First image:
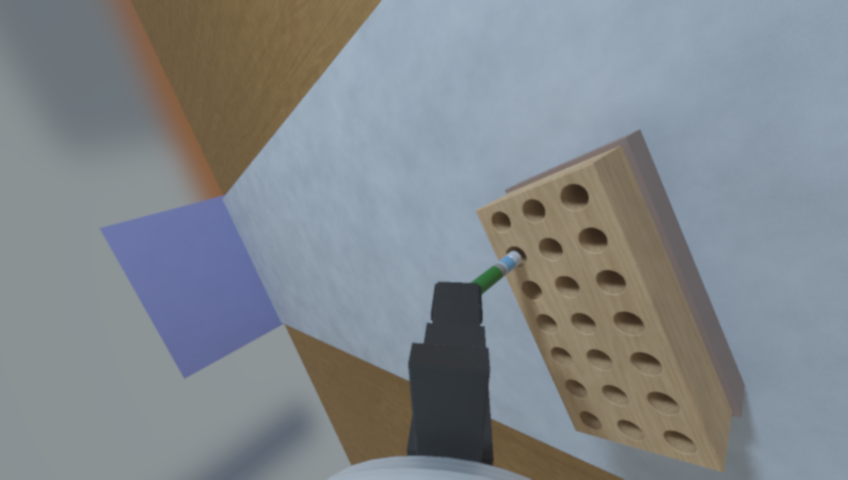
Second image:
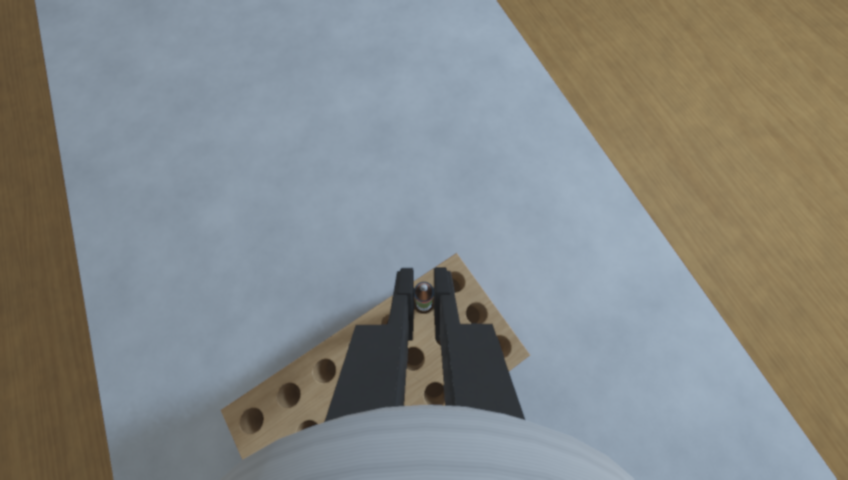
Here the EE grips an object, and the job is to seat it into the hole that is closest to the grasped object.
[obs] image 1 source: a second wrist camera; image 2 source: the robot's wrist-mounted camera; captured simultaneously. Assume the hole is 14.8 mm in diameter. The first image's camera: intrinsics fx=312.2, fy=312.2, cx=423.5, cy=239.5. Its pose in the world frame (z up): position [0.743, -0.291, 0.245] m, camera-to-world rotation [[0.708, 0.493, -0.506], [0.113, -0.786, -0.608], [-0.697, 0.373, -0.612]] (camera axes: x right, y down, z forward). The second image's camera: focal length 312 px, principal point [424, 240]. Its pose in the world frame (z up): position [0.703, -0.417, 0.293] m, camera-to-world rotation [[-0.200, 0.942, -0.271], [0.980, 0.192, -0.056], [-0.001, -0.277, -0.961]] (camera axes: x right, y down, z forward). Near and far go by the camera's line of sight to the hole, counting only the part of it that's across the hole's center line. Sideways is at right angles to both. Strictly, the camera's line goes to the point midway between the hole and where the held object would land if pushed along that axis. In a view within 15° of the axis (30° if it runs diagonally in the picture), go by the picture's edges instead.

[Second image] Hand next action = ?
It's lined up and straight, so slide it straight in.
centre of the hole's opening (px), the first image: [516, 256]
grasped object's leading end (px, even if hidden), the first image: [515, 257]
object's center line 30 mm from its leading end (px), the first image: [490, 277]
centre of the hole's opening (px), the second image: [423, 303]
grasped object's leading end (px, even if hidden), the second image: [423, 303]
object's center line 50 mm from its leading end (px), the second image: [423, 295]
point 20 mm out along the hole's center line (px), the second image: [423, 300]
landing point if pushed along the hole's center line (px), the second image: [423, 303]
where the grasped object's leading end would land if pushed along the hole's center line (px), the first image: [516, 256]
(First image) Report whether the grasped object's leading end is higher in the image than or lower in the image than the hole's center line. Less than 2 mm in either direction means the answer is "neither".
neither
